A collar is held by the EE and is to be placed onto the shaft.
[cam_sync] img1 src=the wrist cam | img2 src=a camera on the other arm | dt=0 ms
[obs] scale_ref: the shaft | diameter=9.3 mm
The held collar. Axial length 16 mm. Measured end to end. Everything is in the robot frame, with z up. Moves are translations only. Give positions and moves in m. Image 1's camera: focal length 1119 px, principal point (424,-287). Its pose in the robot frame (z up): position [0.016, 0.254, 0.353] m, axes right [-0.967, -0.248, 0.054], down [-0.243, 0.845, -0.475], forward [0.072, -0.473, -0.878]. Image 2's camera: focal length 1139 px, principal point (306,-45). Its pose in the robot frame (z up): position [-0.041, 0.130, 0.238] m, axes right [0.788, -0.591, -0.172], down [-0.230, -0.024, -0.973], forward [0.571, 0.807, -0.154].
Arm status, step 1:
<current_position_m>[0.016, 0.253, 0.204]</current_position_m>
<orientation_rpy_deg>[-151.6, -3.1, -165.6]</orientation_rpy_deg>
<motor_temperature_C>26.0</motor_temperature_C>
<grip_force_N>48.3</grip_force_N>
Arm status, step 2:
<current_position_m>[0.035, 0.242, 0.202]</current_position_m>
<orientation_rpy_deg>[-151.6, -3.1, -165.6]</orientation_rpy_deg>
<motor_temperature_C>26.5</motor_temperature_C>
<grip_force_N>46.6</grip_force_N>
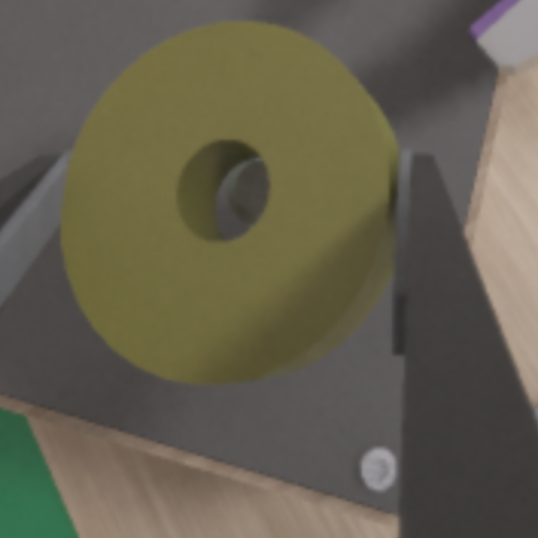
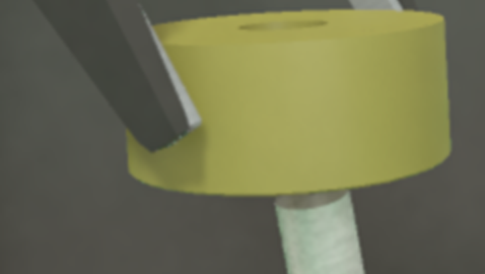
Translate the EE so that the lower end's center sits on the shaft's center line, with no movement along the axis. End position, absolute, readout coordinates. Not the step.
[0.036, 0.240, 0.202]
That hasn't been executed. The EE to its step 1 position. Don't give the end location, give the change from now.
[-0.019, 0.011, 0.002]
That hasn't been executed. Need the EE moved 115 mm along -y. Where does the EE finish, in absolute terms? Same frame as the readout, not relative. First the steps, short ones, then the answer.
Now at [0.035, 0.242, 0.202]
Move by [0.000, -0.115, 0.000]
x: 0.035 + 0.000 = 0.035
y: 0.242 - 0.115 = 0.127
z: 0.202 + 0.000 = 0.202
Final answer: [0.035, 0.127, 0.202]
